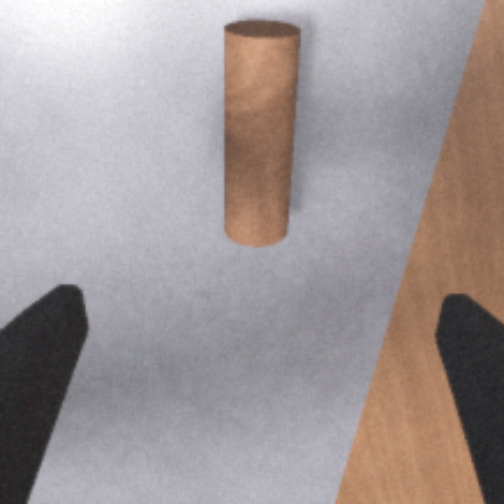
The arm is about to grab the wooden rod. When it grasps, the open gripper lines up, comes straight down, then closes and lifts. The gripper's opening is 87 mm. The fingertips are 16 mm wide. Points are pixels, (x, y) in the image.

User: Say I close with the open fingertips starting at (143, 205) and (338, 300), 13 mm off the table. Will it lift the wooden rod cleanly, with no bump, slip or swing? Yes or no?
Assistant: No
